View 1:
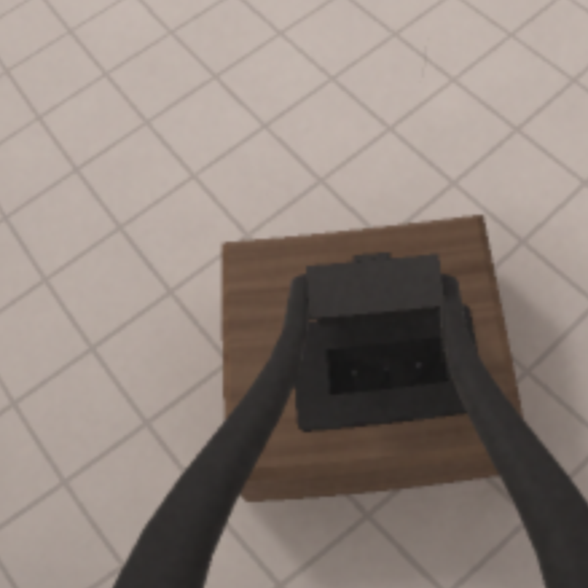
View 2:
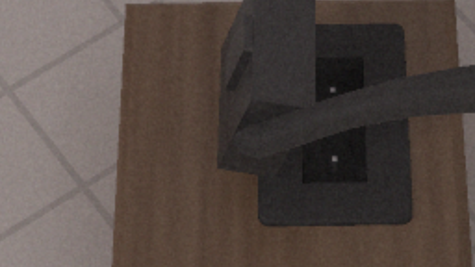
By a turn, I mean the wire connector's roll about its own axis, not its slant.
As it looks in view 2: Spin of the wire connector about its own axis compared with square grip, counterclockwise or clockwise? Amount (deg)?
Counterclockwise, 5.5°
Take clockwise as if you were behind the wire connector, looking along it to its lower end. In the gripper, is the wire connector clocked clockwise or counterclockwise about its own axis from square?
Counterclockwise
